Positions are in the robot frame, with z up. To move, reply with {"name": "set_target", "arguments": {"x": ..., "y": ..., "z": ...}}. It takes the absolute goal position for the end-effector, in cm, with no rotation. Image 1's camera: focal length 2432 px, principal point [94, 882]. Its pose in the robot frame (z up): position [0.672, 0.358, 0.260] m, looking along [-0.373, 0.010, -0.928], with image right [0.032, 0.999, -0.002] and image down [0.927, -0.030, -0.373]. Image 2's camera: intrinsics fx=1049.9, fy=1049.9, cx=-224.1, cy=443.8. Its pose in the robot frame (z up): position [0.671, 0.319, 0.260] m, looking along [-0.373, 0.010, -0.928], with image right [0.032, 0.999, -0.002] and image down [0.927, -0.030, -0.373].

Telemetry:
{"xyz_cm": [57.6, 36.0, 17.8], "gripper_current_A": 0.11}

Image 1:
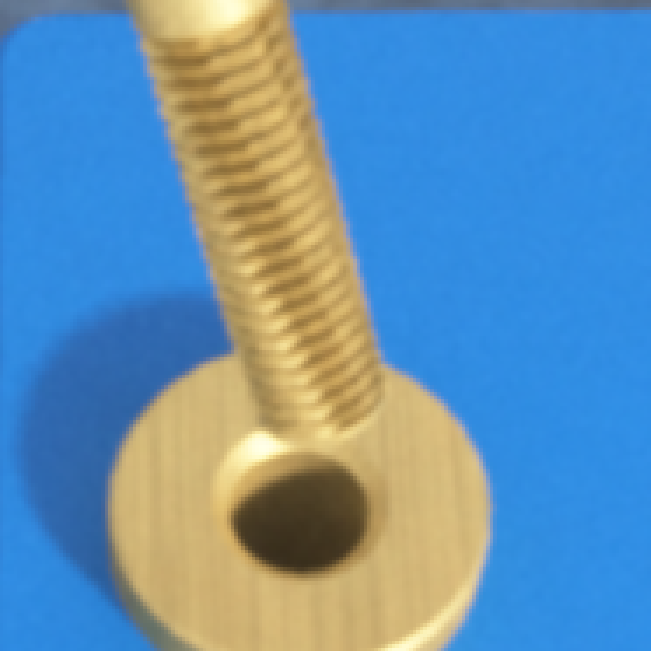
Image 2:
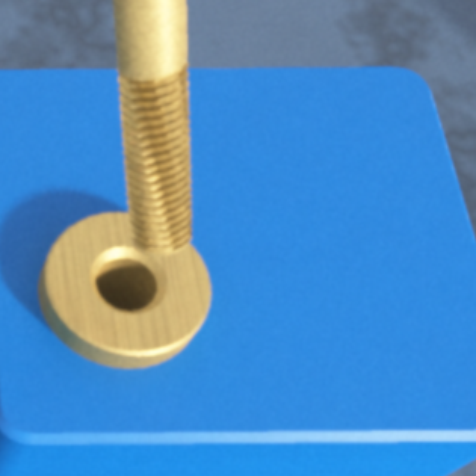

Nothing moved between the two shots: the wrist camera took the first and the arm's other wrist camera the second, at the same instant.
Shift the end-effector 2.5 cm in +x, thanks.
{"name": "set_target", "arguments": {"x": 60.1, "y": 36.0, "z": 17.8}}

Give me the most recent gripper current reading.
0.11 A
